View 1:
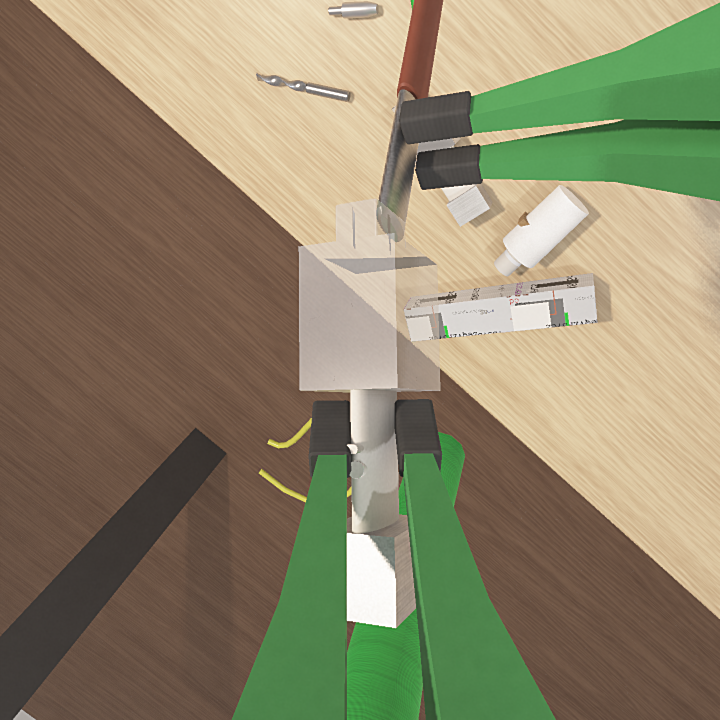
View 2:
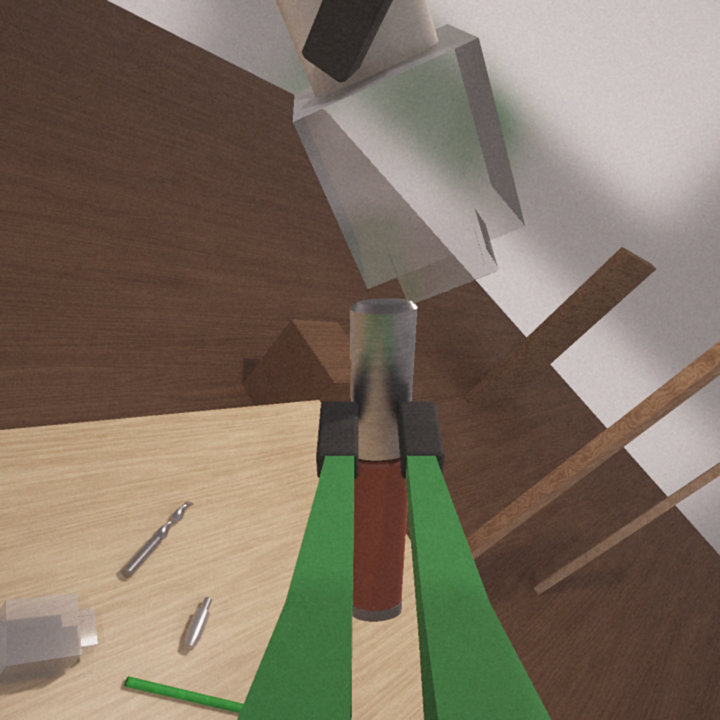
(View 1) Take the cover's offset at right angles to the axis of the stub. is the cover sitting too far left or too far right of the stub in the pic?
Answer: too far left
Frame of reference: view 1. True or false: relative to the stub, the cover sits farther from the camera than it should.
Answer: False
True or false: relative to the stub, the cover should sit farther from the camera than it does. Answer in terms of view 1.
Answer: True
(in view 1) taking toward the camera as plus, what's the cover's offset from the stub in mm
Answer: +13.3 mm
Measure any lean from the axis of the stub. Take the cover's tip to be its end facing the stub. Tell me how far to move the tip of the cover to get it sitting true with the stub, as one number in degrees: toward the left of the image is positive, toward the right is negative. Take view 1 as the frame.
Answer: -11°
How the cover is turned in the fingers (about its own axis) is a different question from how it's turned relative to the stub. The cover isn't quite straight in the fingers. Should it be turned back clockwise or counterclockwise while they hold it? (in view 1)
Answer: It should be turned back clockwise, 25 degrees.
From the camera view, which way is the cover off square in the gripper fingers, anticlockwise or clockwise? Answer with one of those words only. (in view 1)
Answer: anticlockwise
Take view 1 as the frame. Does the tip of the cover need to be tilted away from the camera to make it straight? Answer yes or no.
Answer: yes
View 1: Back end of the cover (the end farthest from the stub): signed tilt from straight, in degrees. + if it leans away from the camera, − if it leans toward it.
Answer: 19°
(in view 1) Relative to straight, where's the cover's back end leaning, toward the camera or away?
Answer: It's leaning away from the camera.
